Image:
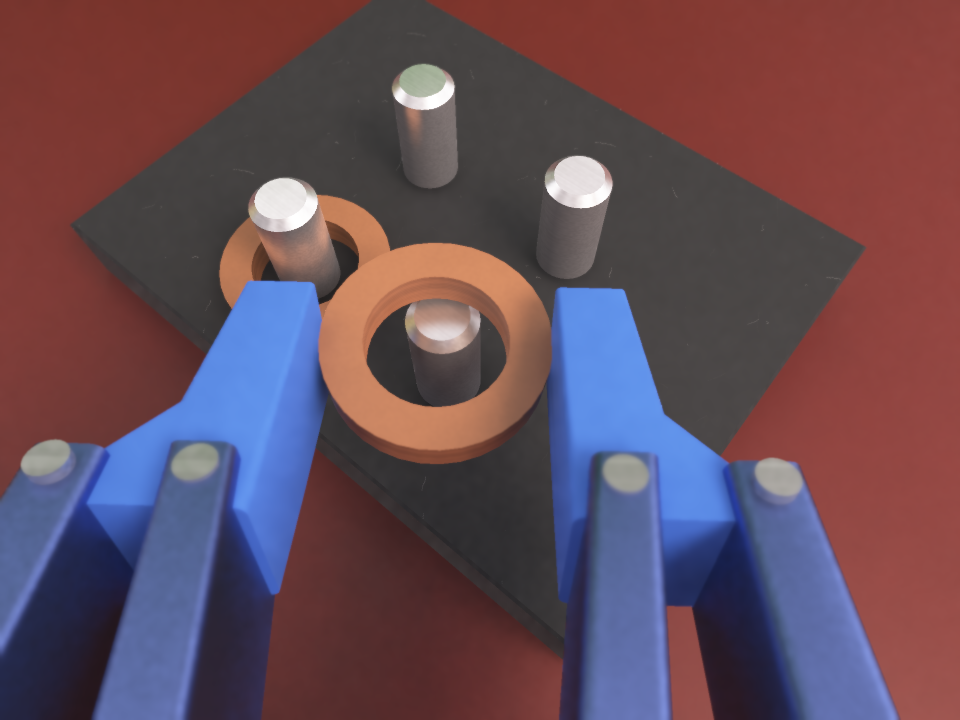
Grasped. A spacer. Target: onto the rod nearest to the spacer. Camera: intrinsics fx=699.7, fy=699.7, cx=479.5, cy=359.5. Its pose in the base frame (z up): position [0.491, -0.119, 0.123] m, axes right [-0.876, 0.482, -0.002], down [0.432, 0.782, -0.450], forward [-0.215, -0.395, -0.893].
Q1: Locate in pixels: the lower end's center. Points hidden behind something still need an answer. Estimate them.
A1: (437, 358)
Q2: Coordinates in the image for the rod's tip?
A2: (442, 315)
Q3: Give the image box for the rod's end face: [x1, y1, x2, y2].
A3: [414, 291, 470, 340]
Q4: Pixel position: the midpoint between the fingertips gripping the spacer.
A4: (437, 335)
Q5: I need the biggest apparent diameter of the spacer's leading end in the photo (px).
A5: 221 px
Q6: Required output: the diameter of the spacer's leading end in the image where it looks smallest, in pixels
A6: 198 px
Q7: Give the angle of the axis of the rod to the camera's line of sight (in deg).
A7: 31 degrees
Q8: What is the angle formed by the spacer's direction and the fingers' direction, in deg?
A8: 72 degrees
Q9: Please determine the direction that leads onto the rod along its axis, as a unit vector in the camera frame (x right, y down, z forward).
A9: [0.00, 0.45, 0.89]
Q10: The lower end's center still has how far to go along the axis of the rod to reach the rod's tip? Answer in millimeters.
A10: 1.0 mm
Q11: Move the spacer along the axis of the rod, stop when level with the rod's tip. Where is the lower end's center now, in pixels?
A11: (437, 361)
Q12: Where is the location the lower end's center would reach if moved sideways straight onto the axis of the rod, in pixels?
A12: (441, 312)
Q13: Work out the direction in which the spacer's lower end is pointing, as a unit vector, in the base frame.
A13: [0.04, -0.03, -1.00]
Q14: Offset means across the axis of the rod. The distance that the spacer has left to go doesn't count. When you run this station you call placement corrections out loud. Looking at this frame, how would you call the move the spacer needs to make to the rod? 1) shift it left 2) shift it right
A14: 2
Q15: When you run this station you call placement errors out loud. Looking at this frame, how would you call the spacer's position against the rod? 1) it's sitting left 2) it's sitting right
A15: 1
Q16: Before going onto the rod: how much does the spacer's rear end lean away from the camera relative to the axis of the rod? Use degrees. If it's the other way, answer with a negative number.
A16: -1
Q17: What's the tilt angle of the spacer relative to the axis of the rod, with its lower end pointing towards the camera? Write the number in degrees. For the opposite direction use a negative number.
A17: -1
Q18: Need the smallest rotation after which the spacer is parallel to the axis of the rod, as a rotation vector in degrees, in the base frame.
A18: [2, 2, 0]
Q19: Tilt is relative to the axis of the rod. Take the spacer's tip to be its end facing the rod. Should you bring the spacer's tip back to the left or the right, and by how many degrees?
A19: The right, 3°
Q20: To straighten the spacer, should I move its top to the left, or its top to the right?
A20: Top to the left
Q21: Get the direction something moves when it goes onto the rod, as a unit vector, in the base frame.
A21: [0.00, 0.00, -1.00]
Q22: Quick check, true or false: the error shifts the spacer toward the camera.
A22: True
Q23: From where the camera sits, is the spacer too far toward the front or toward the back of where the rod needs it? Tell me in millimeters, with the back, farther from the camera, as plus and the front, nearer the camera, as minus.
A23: -7.8 mm
